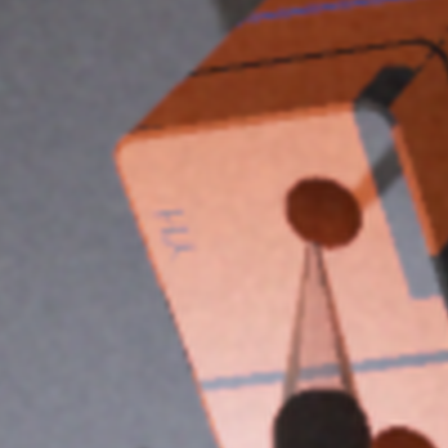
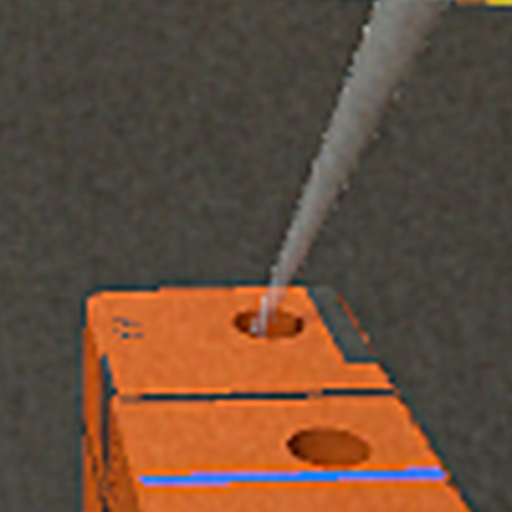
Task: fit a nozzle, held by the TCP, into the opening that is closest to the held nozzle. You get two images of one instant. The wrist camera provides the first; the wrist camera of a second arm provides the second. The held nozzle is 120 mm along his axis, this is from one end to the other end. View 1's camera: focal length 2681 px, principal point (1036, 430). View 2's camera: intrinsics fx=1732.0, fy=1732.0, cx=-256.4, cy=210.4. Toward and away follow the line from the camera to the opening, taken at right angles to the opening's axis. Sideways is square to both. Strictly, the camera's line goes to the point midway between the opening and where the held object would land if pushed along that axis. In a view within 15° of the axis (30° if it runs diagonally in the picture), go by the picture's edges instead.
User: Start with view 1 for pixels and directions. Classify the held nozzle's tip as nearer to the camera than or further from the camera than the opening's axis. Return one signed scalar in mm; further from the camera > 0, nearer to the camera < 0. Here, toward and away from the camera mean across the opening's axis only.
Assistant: 3.5
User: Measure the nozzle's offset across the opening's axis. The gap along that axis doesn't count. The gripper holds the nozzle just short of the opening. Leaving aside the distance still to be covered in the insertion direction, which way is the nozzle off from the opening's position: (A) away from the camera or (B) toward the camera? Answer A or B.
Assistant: A
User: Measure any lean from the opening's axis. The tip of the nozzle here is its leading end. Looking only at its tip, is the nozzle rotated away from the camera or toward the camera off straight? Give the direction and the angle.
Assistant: Away from the camera, 17°
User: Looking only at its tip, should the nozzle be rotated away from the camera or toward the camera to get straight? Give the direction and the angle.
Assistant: Toward the camera, 17°
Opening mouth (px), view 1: (323, 213)
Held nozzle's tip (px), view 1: (312, 247)
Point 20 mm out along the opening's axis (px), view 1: (250, 302)
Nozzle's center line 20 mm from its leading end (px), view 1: (316, 320)
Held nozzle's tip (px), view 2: (257, 332)
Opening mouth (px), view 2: (268, 323)
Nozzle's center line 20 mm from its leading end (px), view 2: (332, 171)
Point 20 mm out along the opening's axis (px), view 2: (276, 157)
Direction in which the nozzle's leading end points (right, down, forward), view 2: [-0.29, 0.88, 0.36]
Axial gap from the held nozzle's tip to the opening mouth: 0.6 mm
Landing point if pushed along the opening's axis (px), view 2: (257, 337)
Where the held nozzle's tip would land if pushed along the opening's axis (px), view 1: (314, 245)
